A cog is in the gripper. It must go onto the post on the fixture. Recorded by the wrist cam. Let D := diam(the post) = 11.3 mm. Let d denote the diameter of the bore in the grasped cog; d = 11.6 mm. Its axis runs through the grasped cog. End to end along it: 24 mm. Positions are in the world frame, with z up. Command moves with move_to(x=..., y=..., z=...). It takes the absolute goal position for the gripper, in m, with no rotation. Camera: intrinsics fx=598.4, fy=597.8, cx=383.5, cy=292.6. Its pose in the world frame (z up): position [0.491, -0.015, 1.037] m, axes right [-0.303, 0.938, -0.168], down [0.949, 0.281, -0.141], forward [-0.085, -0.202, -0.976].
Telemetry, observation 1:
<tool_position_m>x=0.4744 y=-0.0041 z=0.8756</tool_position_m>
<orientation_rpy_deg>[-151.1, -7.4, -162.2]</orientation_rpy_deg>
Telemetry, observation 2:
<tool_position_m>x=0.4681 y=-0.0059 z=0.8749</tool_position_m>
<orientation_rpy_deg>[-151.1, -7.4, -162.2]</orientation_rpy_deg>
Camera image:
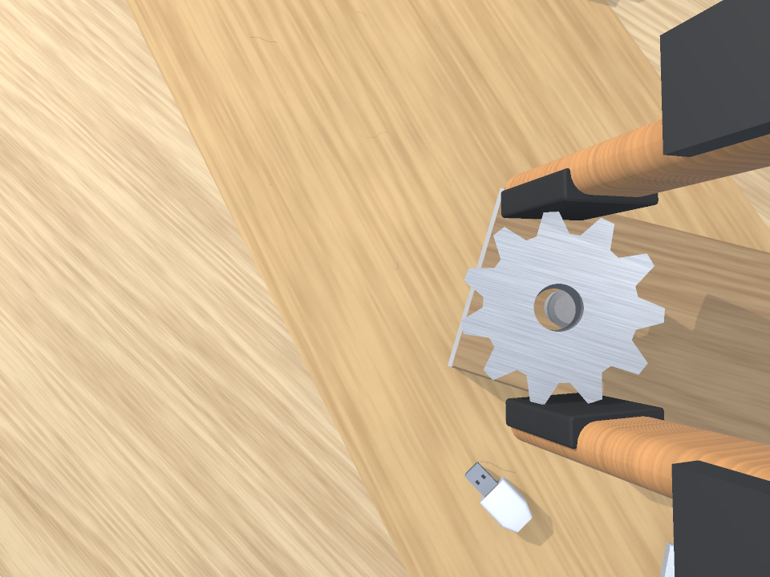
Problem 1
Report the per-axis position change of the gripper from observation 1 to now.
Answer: x=-0.0063 y=-0.0018 z=-0.0007
